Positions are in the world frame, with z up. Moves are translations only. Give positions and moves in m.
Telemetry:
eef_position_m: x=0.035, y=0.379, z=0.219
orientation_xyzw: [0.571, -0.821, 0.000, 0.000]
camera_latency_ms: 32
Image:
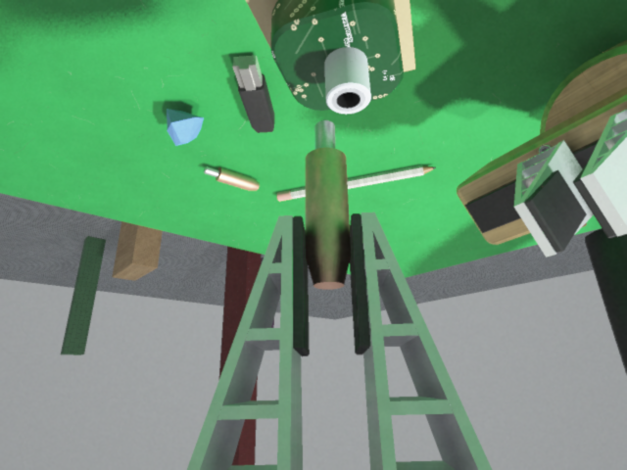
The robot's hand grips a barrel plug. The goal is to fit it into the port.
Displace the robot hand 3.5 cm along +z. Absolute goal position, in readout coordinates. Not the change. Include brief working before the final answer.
Now at x=0.035, y=0.379, z=0.219
Move by x=0.000, y=0.000, z=0.035
x: 0.035 + 0.000 = 0.035
y: 0.379 + 0.000 = 0.379
z: 0.219 + 0.035 = 0.254
Answer: x=0.035, y=0.379, z=0.254
